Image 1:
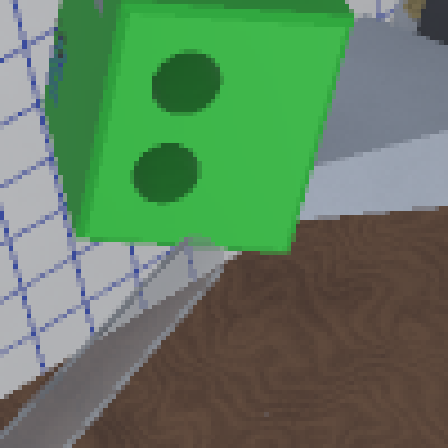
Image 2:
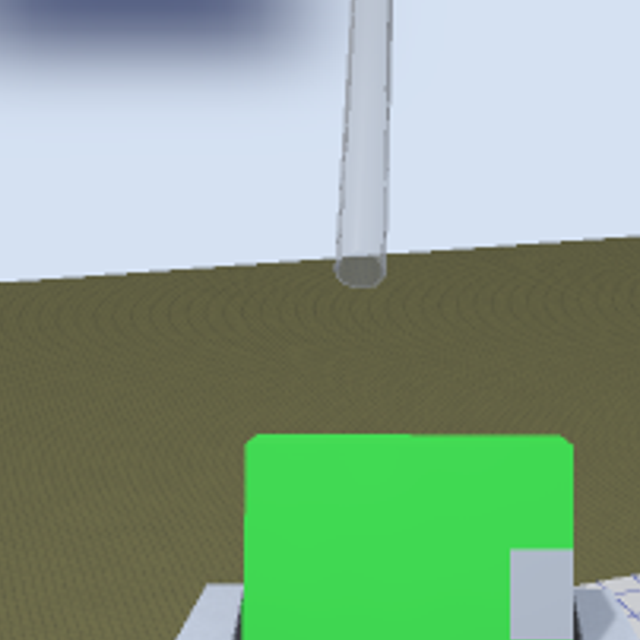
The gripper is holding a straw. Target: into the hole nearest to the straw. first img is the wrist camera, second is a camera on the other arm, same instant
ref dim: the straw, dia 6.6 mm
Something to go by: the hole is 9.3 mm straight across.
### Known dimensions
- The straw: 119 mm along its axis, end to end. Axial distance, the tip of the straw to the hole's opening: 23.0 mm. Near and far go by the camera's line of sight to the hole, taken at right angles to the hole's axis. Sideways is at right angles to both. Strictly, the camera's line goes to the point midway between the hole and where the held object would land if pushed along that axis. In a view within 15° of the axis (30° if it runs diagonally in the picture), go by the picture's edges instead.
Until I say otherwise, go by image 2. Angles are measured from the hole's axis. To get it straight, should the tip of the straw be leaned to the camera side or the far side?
Lean it 30.7° to the far side.
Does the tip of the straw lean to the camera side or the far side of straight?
It leans to the camera side, by 30.7°.
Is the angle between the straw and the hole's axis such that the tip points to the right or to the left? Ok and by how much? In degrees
1.3 degrees left
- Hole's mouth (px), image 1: (166, 173)
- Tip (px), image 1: (199, 259)
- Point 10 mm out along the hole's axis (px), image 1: (177, 207)
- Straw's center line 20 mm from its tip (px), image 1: (139, 324)
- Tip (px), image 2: (360, 270)
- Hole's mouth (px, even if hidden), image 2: (361, 450)
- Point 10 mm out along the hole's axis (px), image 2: (362, 372)
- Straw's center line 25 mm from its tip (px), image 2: (365, 142)
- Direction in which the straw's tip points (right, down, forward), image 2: [-0.02, 0.81, -0.58]
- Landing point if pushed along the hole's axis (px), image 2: (358, 449)
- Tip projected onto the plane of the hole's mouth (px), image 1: (170, 176)
